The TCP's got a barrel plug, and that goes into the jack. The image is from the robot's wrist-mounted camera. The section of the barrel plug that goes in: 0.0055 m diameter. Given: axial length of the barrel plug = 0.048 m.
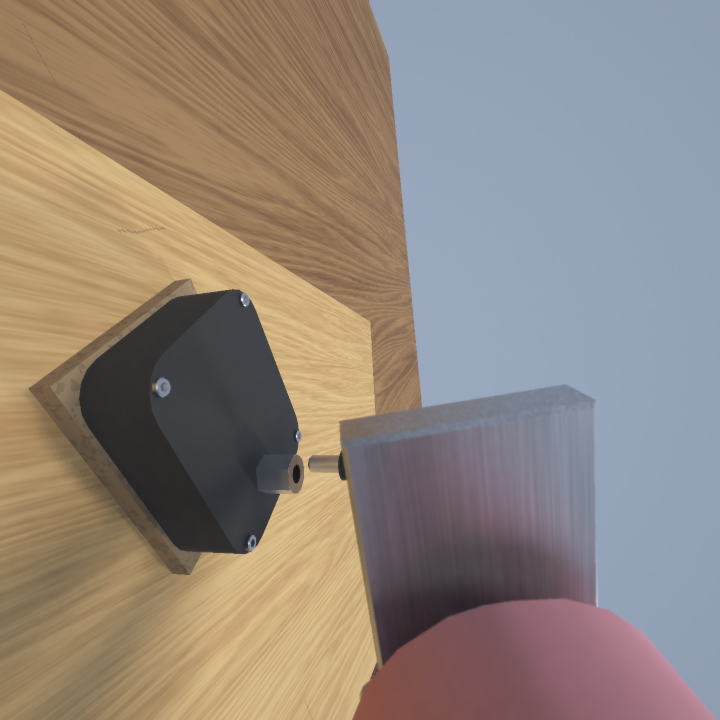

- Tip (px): [310, 463]
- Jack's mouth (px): [296, 474]
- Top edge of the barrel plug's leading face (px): [310, 457]
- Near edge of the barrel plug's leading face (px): [308, 463]
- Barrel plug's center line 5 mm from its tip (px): [325, 463]
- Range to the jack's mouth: 14.2 cm
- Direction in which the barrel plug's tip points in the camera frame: [-0.96, 0.04, 0.26]
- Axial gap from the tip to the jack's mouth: 5.2 mm
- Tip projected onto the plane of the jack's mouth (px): [295, 463]
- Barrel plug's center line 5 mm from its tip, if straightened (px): [325, 463]
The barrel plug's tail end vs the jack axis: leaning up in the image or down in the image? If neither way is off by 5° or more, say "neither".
neither
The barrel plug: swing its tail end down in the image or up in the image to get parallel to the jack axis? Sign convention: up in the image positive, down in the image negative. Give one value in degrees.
2
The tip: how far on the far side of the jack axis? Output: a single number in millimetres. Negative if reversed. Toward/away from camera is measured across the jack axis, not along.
-1.0
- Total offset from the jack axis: 3.4 mm
